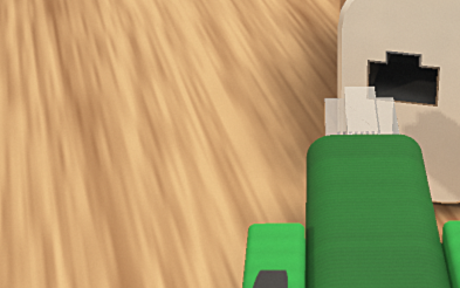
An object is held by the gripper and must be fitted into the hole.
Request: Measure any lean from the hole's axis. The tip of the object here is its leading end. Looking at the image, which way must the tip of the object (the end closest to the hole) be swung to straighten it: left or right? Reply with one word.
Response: right

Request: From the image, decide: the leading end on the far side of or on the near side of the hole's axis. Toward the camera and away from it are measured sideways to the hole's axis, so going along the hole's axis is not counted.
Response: Far side

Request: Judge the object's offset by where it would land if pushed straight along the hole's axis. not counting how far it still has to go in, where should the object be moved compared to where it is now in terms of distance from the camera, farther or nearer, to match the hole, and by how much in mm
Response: nearer, 2.3 mm
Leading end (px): [358, 113]
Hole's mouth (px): [402, 83]
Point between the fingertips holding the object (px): [372, 258]
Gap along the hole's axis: 11.0 mm
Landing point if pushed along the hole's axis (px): [369, 83]
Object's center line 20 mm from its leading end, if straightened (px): [334, 181]
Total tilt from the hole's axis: 14°
